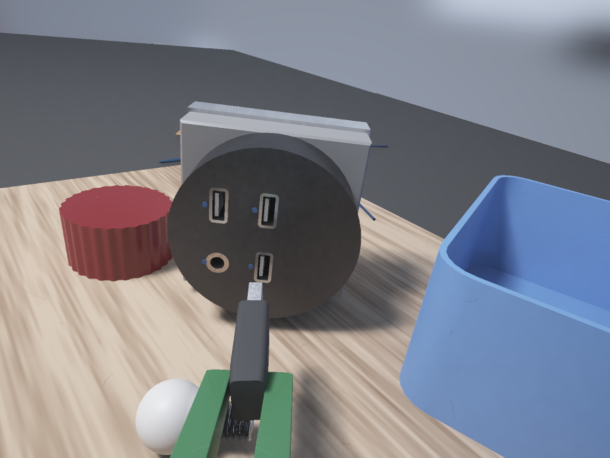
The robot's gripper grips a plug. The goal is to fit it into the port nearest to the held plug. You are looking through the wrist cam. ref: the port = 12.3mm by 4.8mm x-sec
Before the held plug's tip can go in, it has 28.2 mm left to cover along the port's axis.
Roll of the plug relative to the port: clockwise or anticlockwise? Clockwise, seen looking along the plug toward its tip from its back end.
Anticlockwise
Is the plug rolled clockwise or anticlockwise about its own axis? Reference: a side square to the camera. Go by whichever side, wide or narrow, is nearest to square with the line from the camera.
Anticlockwise
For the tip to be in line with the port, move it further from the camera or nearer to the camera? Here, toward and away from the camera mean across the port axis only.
Further
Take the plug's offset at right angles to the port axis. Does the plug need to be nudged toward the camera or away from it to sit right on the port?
Away from it
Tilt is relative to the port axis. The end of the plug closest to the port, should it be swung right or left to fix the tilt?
It should be swung right.
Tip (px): (256, 296)
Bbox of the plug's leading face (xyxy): [249, 281, 263, 309]
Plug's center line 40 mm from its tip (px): (248, 392)
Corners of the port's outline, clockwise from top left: (258, 254), (270, 255), (268, 280), (256, 279)
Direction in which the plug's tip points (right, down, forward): [-0.05, -0.48, 0.88]
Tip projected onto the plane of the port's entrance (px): (264, 254)
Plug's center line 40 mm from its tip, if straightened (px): (239, 390)
